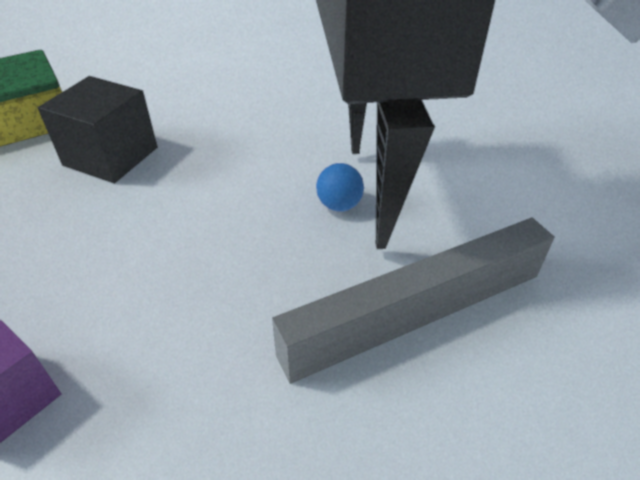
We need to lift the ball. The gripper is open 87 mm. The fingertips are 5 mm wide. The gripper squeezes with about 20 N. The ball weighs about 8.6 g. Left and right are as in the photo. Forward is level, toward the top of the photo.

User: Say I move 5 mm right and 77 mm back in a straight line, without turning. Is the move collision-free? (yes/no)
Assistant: no
